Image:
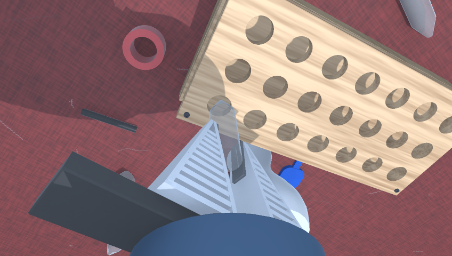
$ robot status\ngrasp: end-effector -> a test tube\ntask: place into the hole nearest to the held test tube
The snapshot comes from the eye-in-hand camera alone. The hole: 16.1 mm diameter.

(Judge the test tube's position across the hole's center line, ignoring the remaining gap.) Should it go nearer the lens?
No
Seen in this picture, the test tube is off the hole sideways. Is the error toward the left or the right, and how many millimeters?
Toward the right, 1.3 mm
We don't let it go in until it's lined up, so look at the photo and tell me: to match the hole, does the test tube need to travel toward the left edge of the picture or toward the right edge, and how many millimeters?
Toward the left edge, 1.3 mm
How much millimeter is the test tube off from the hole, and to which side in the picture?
1.3 mm to the right
